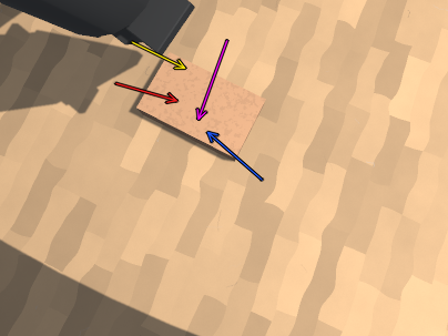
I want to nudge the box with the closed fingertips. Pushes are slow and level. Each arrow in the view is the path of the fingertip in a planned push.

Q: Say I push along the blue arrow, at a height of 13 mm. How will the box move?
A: It slides, and turns clockwise by about 15° (seen from above).
